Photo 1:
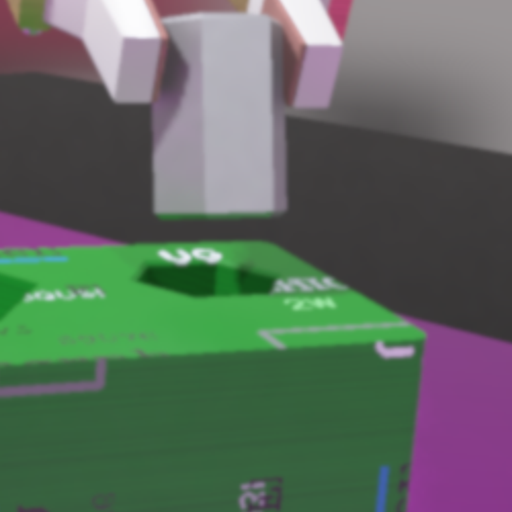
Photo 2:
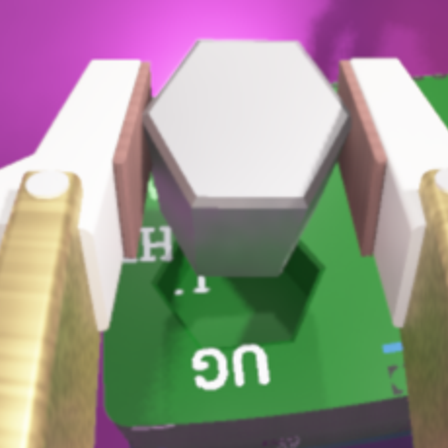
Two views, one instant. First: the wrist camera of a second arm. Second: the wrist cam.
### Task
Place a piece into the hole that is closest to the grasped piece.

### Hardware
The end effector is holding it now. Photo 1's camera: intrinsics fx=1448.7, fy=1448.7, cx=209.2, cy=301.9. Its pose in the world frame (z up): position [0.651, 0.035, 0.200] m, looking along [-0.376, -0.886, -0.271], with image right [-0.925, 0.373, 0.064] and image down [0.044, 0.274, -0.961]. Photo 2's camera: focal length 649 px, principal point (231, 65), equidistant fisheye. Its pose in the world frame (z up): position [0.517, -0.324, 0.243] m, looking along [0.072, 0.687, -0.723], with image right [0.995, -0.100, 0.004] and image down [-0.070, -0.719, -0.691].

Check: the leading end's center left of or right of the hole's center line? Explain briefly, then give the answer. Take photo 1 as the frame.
Leading end at (221, 216), hole at (206, 276)
Gap along the axis ≈ 15.7 mm
Pushed straight in, it lands at (217, 284)
Its miss has a component of 10.7 px right
Scale that way ≈ 4.35 px/mm
Offset = 10.7 / 4.35 = 2.5 mm
Answer: right
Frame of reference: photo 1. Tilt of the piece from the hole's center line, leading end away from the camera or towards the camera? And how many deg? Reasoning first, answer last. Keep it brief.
If it were straight, the piece would be seen about 78° from end-on
It's seen about 89° from end-on
Its upper end leans 89 - 78 = 11° away from the camera, so its leading end points towards the camera
Answer: 11 degrees towards
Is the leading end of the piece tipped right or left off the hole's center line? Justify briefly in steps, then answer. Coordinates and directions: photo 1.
Leading end at (221, 216)
30 mm back along its center line: (218, 82)
If it were straight, that would be at (230, 83)
The difference has a component of 12.0 px left
At about 4.52 px/mm, that's 12.0 / 4.52 = 2.7 mm
Its upper end leans asin(2.7 / 30) = 5° that way, so its leading end points right
Answer: right
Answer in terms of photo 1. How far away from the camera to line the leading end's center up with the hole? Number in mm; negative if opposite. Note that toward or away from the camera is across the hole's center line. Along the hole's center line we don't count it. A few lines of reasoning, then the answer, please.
Photo 1: leading end at (221, 216), hole at (206, 276)
Photo 2: leading end at (237, 213), hole at (239, 276)
Let g be the gap along the axis, d the offset away from photo 1's camera, and s the offset to the right in photo 1
s ≈ 2.5 mm
In photo 1 it looks 13.7 mm out along the axis: 0.97 g + 0.25 d = 13.7
In photo 2 it looks 12.6 mm out along the axis: 0.42 g - 0.87 d + 0.24 s = 12.6
Solving: g = 15.7 mm, d = -6.2 mm
Answer: 6.2
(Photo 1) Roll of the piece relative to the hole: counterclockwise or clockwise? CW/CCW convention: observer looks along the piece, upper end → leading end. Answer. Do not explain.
clockwise
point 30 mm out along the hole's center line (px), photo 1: (215, 148)
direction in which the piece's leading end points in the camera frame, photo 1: [0.02, 1.00, 0.08]
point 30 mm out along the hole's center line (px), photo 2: (241, 204)
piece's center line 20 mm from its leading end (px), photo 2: (241, 177)
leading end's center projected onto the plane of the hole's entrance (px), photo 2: (236, 249)
